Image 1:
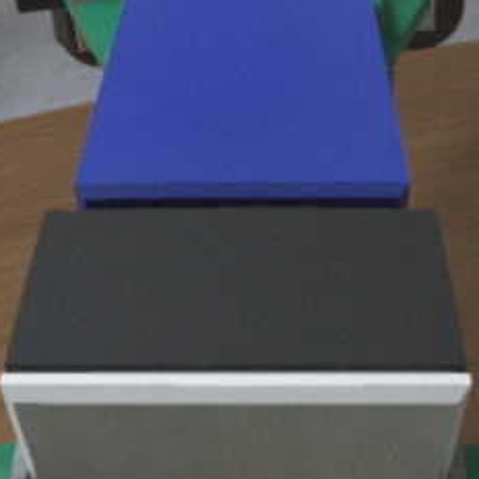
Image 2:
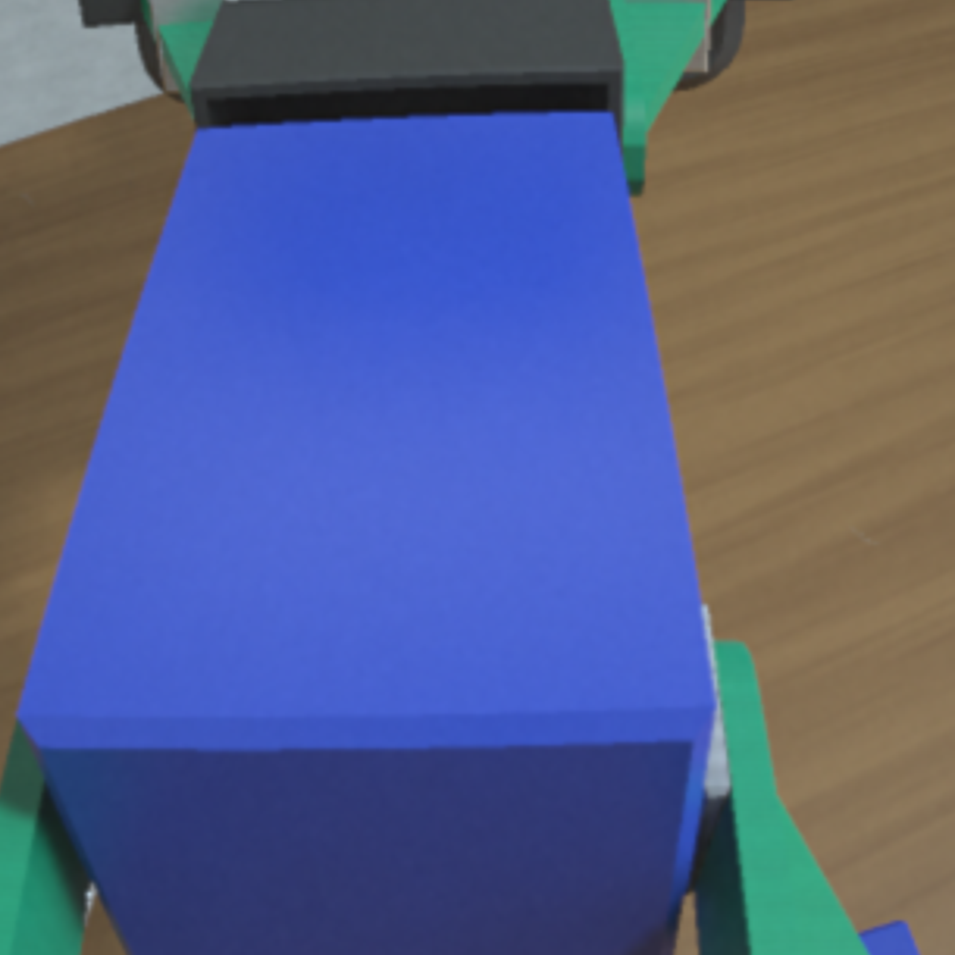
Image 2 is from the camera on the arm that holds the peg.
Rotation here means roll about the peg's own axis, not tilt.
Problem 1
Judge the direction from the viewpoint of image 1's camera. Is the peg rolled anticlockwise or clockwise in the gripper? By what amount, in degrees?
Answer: clockwise, 4 degrees
